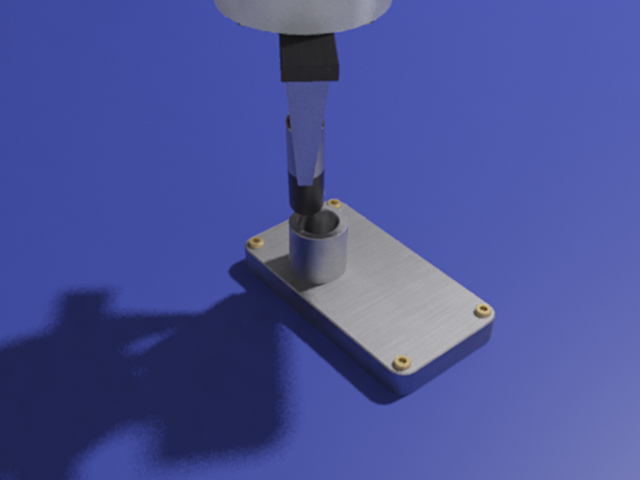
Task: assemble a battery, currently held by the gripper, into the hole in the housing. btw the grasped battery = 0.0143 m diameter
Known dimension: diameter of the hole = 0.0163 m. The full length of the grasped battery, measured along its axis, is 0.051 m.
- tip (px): (306, 201)
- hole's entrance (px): (318, 220)
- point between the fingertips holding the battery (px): (303, 163)
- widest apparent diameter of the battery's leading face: 35 px
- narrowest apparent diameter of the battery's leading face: 28 px
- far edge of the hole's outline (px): (318, 208)
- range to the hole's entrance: 35.6 cm
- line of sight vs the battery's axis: 36 degrees
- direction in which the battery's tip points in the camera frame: [0.00, 0.55, 0.84]
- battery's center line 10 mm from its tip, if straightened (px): (306, 181)
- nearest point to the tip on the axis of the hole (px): (318, 207)
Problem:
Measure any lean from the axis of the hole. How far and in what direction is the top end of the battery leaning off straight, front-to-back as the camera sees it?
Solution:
18° toward the camera
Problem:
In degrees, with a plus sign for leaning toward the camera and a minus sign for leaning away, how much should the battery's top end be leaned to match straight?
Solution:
-18°
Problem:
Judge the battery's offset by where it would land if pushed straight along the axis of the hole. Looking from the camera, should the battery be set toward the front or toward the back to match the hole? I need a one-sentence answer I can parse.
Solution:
It should be set toward the front.
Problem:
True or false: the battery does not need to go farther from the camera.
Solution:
True
